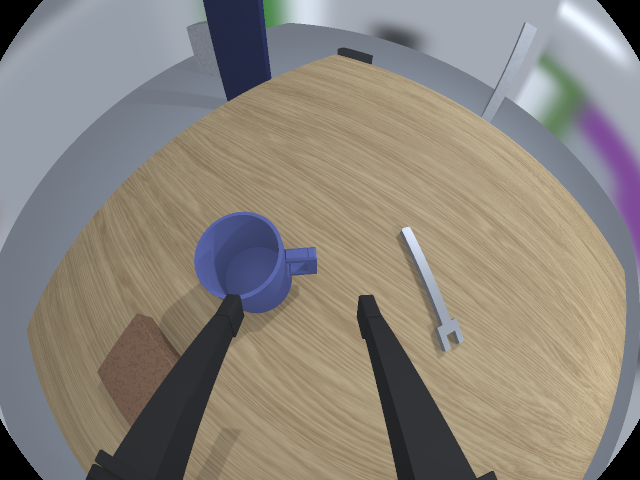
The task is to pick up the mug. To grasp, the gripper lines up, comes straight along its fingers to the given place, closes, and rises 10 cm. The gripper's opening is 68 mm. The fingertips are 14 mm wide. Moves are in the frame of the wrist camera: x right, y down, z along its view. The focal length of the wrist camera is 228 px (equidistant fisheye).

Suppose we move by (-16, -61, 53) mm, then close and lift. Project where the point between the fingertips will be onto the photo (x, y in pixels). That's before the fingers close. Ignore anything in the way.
(284, 212)

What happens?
The fingers miss it, and close on air.
